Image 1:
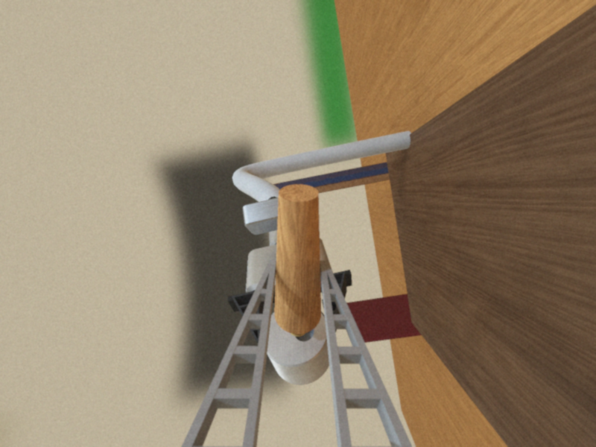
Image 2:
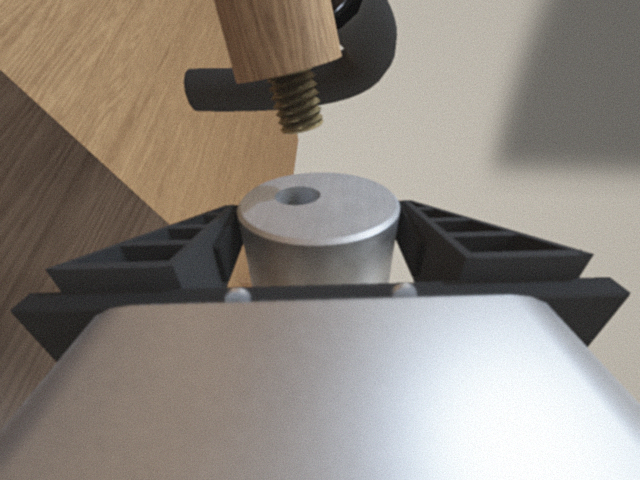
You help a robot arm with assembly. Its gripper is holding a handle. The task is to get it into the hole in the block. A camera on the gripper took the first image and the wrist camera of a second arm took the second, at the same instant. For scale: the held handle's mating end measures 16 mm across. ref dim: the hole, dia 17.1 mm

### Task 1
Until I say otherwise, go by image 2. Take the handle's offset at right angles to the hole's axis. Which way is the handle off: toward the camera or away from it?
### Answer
Away from the camera, 8.1 mm.
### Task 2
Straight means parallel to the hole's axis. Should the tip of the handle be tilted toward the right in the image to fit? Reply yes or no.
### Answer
no
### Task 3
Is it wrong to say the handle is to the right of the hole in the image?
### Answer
No
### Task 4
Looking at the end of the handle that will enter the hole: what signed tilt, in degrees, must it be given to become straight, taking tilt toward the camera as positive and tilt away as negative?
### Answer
2°
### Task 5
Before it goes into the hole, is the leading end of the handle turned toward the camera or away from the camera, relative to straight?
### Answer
away
